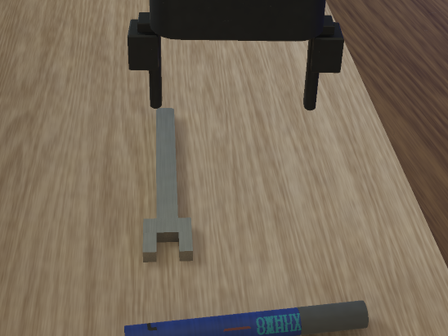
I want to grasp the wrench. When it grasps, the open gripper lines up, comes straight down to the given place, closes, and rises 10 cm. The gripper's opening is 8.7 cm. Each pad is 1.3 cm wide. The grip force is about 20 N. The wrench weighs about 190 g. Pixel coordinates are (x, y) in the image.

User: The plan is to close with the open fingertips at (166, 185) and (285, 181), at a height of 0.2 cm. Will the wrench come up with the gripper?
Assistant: No
